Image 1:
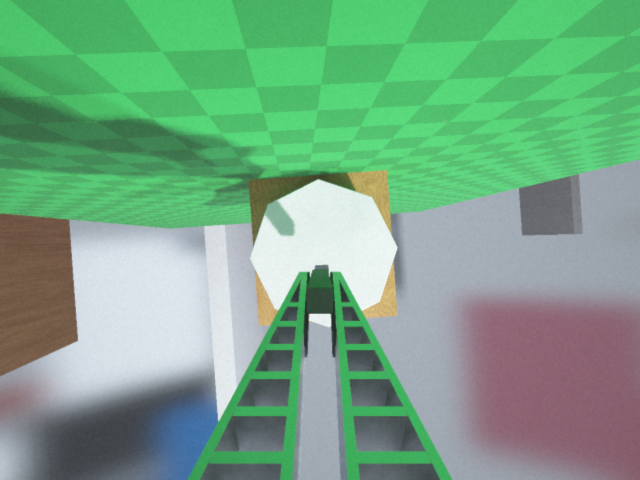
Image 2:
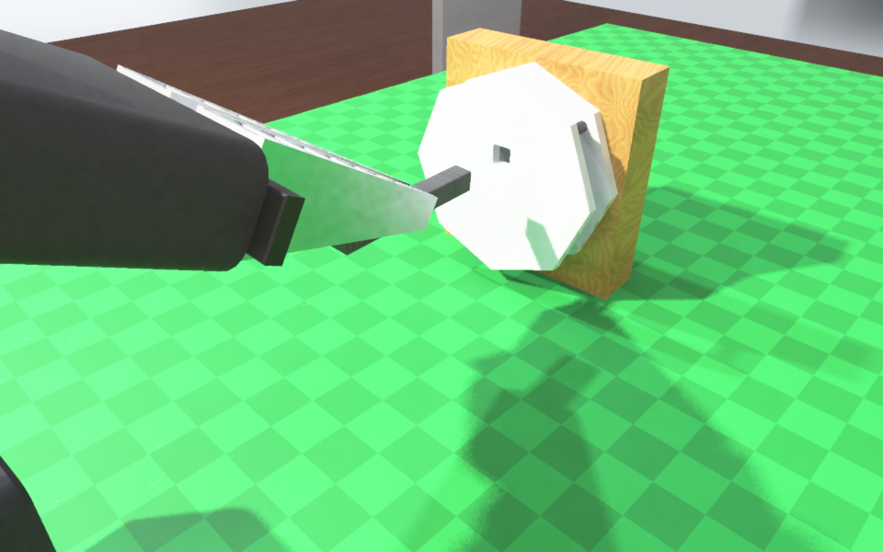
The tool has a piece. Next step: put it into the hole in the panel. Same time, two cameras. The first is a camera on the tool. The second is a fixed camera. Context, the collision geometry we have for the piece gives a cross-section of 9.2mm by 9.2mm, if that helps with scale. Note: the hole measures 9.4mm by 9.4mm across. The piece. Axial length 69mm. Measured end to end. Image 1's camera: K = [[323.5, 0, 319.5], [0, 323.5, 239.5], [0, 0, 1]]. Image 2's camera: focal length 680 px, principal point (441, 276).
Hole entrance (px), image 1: (321, 272)
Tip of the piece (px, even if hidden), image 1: (320, 277)
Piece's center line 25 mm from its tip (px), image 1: (320, 283)
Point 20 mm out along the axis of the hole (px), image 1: (322, 275)
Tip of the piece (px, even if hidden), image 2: (462, 177)
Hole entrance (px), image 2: (501, 156)
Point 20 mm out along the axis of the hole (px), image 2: (473, 170)
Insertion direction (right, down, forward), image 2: [0.65, -0.41, 0.64]
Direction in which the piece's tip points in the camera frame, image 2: [0.65, -0.41, 0.64]
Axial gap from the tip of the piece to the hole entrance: 28.3 mm
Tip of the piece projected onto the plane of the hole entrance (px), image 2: (503, 157)
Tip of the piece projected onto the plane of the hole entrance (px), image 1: (320, 272)
